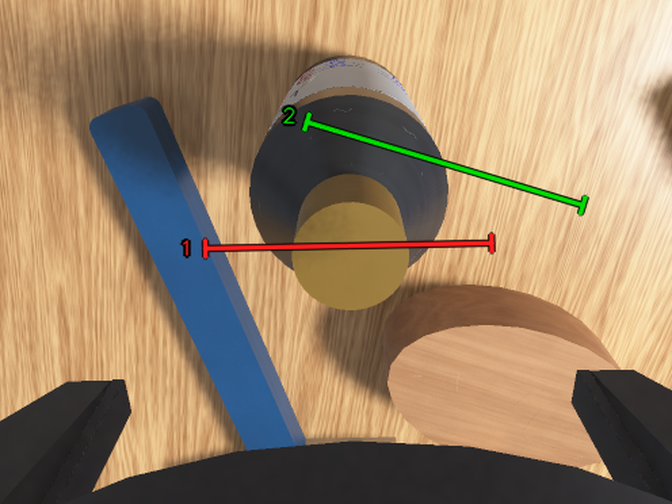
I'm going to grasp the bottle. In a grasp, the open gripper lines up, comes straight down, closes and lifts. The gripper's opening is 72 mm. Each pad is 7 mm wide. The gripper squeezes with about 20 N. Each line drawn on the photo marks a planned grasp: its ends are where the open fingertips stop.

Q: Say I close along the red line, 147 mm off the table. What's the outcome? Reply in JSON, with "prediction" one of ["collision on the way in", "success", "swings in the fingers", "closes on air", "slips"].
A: {"prediction": "success"}
